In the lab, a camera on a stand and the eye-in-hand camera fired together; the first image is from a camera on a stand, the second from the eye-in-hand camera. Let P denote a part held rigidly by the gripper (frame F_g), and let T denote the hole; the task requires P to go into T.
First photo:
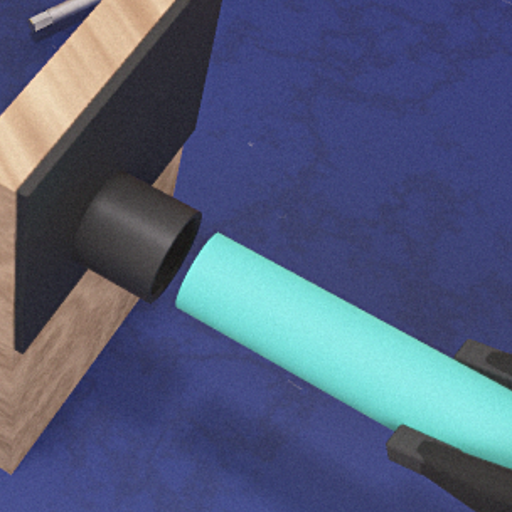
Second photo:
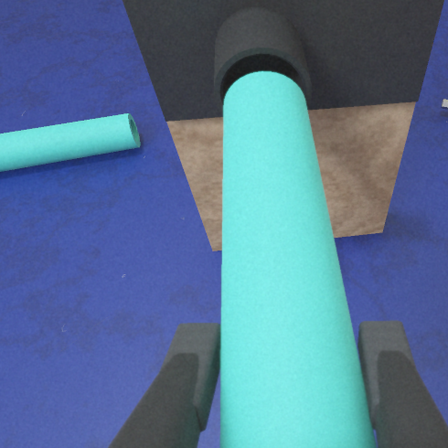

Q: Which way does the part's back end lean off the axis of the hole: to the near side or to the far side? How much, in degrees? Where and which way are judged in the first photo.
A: 0 degrees
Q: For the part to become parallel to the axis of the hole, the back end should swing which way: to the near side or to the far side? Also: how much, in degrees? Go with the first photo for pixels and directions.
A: 0 degrees
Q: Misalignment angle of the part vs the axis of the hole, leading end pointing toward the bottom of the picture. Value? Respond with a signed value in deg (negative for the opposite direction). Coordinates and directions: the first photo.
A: 0
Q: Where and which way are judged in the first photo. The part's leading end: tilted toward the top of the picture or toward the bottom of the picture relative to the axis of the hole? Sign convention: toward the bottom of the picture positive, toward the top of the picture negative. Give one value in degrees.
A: 0
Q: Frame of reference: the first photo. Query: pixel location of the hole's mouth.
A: (175, 257)
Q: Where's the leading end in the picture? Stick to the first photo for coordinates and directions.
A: (197, 270)
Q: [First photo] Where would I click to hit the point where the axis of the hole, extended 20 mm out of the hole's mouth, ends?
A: (233, 290)
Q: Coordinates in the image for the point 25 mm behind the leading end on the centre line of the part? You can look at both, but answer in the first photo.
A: (272, 311)
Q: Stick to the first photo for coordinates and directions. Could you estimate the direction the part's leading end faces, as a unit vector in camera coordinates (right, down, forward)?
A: [-0.81, -0.48, 0.33]
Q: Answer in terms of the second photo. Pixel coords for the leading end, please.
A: (265, 109)
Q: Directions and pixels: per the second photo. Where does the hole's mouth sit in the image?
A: (263, 94)
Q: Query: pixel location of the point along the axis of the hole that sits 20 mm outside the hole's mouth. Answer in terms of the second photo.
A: (268, 134)
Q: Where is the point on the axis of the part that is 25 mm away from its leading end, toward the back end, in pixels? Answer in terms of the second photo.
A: (270, 164)
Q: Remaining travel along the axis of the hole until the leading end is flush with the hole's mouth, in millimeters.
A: 7.8 mm
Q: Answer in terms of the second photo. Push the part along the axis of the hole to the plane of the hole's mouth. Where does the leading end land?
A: (264, 94)
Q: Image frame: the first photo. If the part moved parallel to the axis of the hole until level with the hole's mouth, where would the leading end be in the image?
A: (175, 257)
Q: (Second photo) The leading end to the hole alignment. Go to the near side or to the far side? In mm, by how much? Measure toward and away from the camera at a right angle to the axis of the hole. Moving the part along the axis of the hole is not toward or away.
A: 0.0 mm
